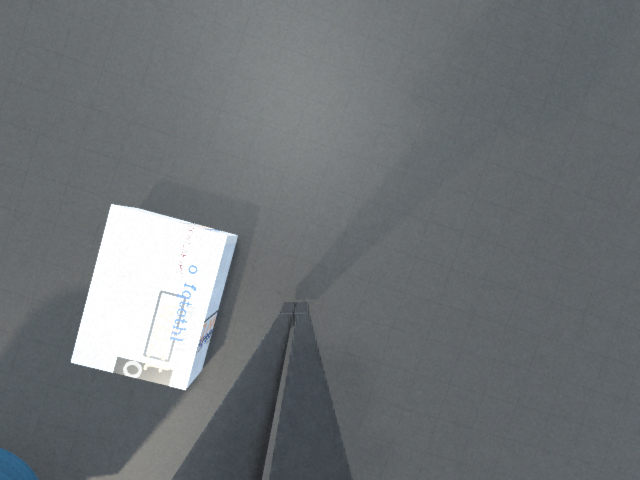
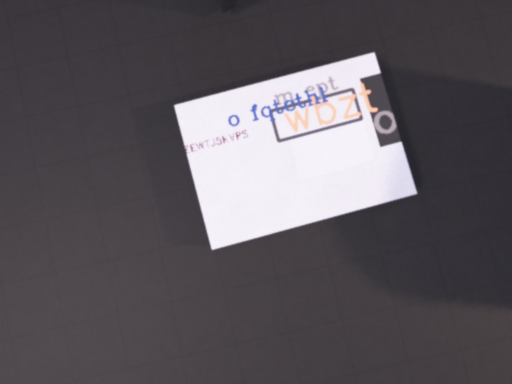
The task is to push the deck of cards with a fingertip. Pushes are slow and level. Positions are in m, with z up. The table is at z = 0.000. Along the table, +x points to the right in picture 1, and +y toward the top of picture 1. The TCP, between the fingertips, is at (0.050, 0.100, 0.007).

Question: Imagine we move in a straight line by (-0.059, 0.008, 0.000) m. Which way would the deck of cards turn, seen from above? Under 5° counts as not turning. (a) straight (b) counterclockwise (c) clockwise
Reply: a

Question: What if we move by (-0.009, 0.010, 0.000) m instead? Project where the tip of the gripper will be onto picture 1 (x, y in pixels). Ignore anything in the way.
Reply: (279, 291)

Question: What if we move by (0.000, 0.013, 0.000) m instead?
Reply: (295, 285)

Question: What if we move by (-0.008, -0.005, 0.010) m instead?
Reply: (279, 323)
